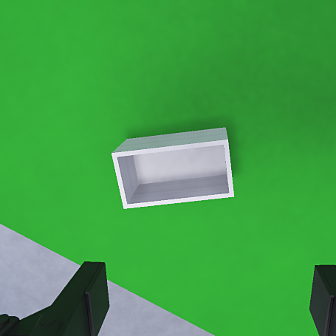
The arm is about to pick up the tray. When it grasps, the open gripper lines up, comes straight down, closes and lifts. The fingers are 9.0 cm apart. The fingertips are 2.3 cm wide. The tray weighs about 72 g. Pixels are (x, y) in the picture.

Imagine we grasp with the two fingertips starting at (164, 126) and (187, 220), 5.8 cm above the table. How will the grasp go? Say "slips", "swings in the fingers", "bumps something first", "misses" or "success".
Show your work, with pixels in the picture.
Way in: clear.
Between the pads: nothing. They close 0.2 cm short of it.
Answer: misses
